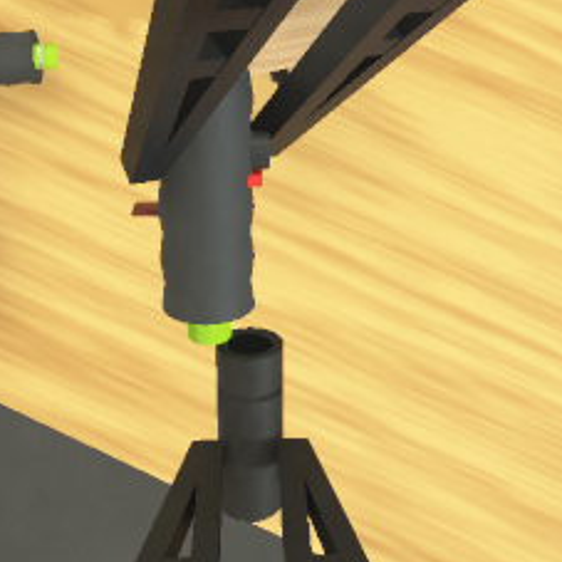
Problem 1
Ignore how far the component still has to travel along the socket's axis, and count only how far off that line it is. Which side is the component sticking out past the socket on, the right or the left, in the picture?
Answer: left
